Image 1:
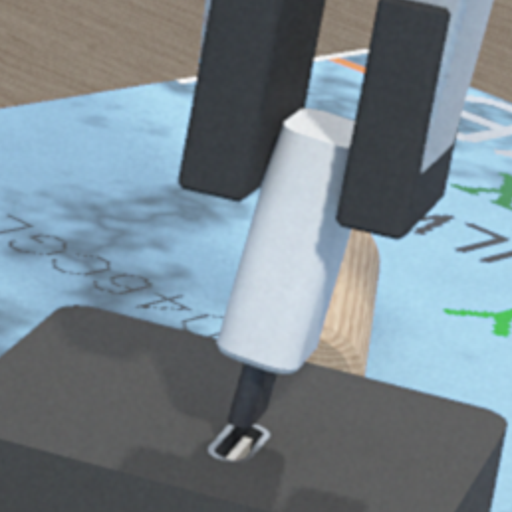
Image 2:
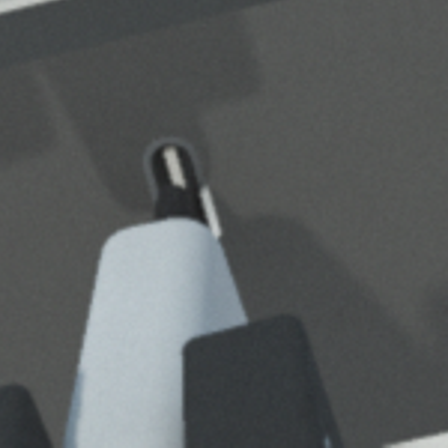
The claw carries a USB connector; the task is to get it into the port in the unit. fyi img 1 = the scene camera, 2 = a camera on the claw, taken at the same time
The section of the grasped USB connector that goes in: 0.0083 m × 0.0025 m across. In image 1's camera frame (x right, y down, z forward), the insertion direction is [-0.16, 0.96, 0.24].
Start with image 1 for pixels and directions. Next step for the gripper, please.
Swing the USB connector's rear end 6.2° left and 3.2° towards the camera, pivoting on its leading end. Shift the USB connector 1.3 mm towards the camera. Then guide it straight in.
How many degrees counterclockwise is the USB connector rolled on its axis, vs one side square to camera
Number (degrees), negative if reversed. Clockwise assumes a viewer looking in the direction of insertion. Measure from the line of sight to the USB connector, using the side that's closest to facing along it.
-9.1
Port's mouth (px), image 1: [239, 442]
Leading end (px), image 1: [246, 416]
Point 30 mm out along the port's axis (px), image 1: [289, 144]
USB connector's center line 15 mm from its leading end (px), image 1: [288, 270]
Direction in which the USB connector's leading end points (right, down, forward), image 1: [-0.27, 0.94, 0.19]
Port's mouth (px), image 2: [181, 196]
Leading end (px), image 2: [185, 229]
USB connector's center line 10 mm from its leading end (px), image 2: [175, 328]
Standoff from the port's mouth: 2.2 mm
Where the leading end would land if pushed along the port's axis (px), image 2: [185, 212]
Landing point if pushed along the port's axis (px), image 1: [243, 437]
